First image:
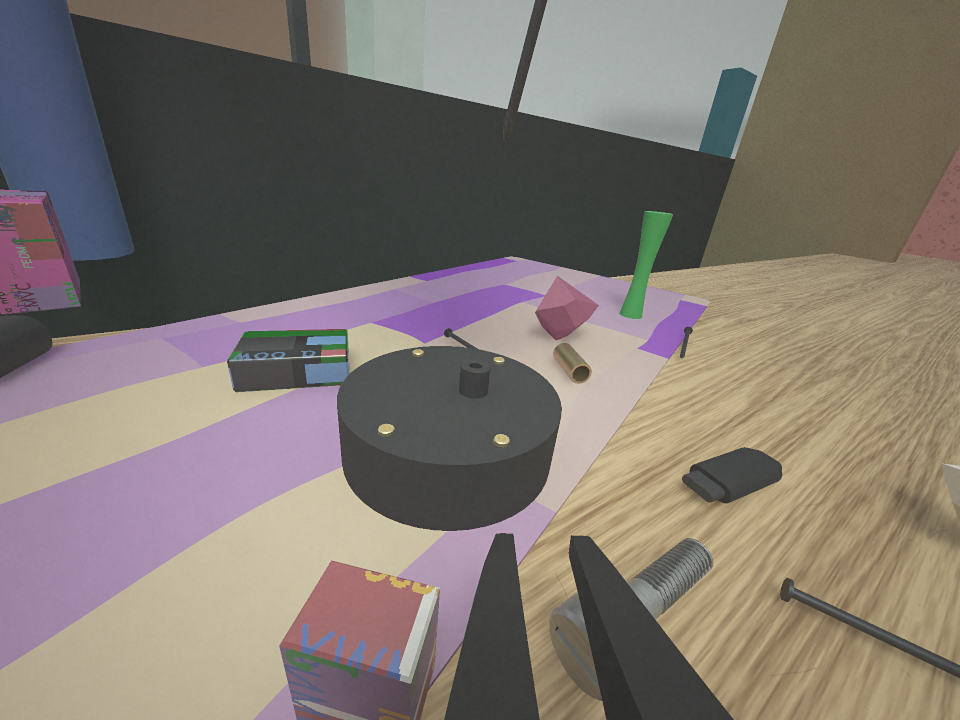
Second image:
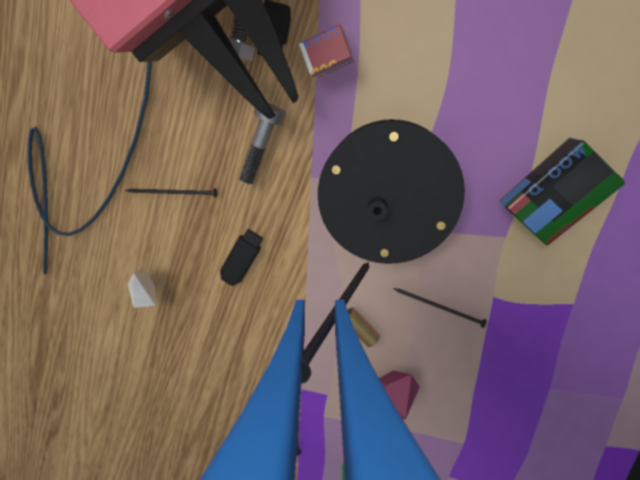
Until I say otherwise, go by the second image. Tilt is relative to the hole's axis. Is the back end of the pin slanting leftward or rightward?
It slants leftward.
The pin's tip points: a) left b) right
b
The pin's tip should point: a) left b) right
a
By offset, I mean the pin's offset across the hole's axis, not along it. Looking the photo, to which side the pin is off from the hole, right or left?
Left
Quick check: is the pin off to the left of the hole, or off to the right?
It's off to the left.
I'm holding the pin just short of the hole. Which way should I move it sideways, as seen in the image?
Right.
